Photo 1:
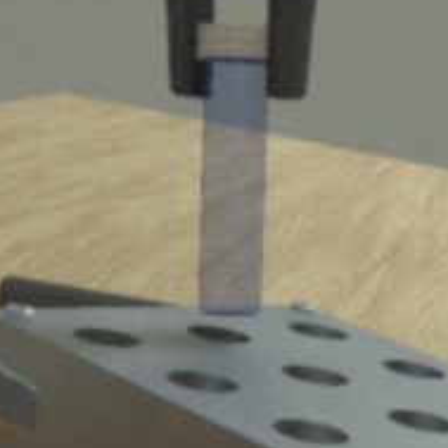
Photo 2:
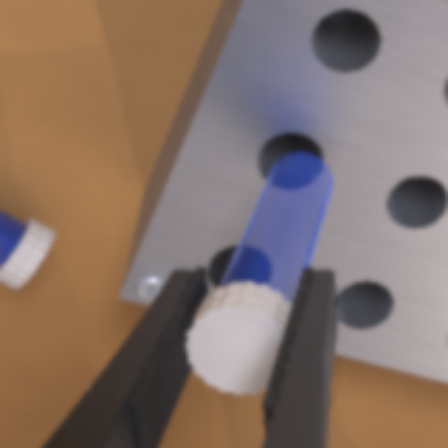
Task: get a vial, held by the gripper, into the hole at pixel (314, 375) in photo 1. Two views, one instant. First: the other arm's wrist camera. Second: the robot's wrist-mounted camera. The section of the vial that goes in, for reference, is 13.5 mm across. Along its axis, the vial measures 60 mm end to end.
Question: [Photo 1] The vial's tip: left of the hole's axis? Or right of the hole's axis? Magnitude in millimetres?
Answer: 19.9 mm left
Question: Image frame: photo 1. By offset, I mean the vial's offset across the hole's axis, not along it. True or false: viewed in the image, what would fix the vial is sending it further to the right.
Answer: True
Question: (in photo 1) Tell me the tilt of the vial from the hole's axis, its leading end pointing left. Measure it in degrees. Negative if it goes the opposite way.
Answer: -8
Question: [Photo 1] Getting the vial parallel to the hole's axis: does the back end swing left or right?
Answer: right
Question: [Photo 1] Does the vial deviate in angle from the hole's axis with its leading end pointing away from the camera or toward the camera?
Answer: toward
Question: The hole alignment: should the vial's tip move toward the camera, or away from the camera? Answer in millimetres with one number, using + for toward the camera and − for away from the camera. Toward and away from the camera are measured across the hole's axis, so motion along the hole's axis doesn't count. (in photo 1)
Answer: 19.6
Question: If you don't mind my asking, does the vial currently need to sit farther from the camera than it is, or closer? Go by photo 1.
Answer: closer
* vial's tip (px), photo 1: [229, 313]
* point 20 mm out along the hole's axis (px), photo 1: [332, 279]
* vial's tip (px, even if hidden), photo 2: [302, 178]
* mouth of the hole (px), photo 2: [417, 202]
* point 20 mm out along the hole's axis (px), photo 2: [429, 253]
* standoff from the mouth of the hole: 5.3 mm
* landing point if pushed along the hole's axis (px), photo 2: [301, 166]
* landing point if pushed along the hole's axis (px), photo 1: [225, 337]
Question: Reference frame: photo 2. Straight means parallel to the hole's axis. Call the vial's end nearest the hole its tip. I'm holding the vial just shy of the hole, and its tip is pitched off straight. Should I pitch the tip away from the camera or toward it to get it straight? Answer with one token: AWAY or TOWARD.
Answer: TOWARD
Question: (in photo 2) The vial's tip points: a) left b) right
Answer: b
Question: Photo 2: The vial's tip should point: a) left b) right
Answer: a
